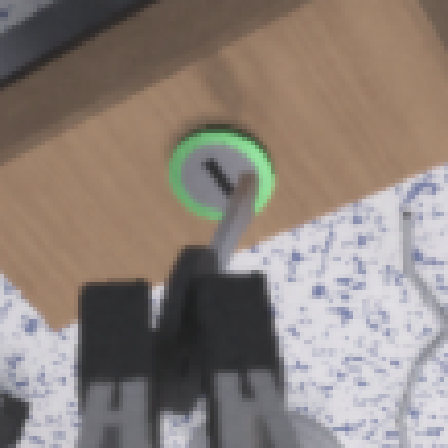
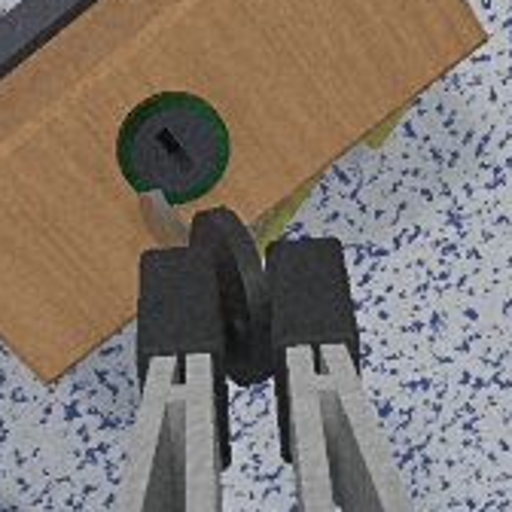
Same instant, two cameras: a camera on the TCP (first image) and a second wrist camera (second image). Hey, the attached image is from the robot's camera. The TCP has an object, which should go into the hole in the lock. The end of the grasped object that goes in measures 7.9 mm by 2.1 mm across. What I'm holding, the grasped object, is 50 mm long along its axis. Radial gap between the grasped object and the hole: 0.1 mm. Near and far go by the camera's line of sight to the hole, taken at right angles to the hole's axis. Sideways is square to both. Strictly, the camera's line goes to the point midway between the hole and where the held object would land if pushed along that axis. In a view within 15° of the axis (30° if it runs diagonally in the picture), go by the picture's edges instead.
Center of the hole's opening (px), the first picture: (220, 178)
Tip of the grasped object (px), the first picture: (253, 182)
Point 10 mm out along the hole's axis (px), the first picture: (211, 213)
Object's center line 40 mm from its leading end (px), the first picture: (185, 339)
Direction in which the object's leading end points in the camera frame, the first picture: [0.27, -0.67, 0.69]
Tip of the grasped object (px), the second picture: (144, 199)
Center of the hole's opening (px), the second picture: (175, 151)
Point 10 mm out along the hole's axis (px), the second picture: (188, 171)
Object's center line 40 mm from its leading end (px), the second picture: (236, 303)
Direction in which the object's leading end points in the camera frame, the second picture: [-0.39, -0.45, 0.81]
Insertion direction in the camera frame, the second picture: [-0.28, -0.45, 0.85]
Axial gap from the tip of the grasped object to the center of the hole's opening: 7 mm
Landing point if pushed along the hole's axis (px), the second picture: (136, 184)
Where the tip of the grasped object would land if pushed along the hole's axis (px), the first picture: (259, 157)
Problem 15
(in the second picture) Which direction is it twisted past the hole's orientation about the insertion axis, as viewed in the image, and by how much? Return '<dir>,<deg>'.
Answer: clockwise,31
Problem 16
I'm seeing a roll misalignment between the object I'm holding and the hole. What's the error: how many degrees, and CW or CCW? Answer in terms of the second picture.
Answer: 31° CW
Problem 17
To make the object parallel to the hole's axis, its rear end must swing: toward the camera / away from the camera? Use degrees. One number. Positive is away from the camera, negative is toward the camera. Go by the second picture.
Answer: -4
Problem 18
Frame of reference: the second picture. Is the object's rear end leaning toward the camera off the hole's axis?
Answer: No
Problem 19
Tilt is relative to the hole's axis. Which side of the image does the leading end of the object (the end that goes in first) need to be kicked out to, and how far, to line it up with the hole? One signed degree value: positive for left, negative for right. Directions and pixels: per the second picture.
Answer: -5°
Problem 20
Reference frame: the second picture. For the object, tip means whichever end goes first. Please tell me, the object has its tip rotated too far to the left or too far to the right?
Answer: Too far to the left.
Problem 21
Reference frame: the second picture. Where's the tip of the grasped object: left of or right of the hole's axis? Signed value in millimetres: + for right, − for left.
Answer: -8
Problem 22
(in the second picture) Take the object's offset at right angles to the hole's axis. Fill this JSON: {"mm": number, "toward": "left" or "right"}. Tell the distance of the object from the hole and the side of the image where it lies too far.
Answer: {"mm": 8, "toward": "left"}
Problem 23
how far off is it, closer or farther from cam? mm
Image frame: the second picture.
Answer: farther, 1 mm
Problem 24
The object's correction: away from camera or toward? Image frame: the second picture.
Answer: Toward the camera.
